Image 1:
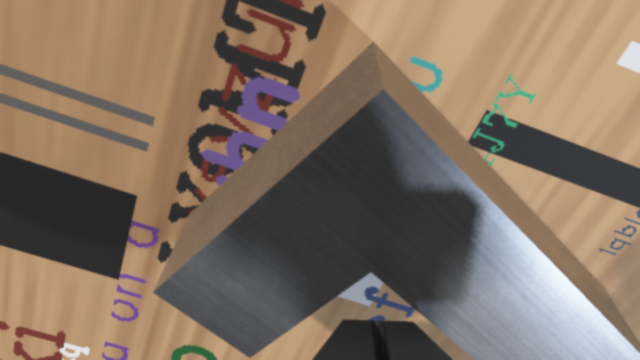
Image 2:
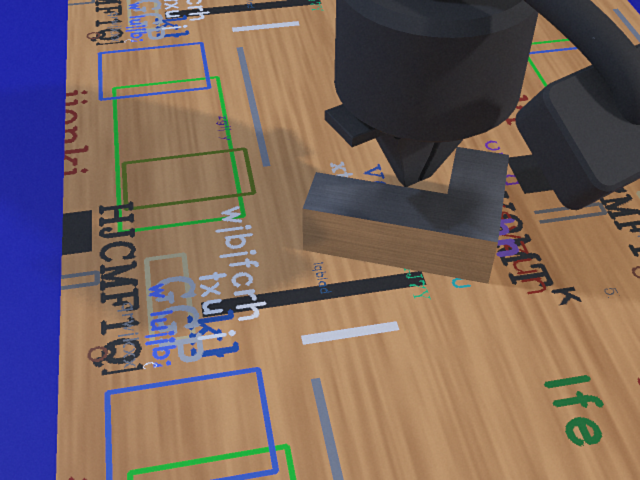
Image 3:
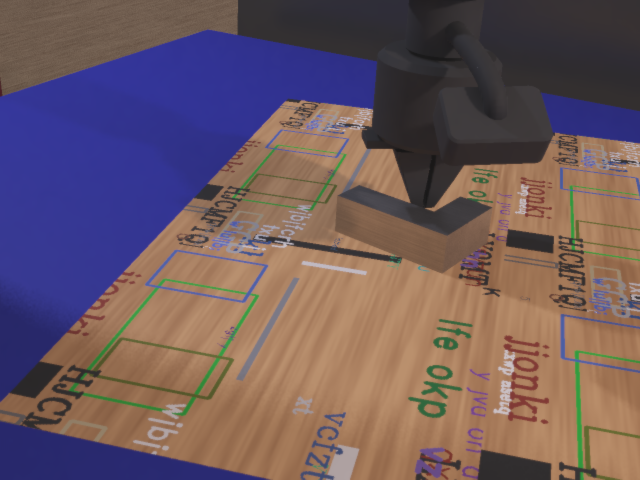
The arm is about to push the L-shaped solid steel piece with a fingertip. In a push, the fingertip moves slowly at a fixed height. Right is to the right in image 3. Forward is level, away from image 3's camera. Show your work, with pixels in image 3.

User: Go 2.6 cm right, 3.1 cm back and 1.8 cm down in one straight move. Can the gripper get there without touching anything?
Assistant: Path of the gripper's tip: [422, 206] to [461, 249]
Height above the table: 2.2 cm to 0.5 cm
After 0.7 cm, a finger hits the L-shaped solid steel piece at [446, 205].
Answer: No
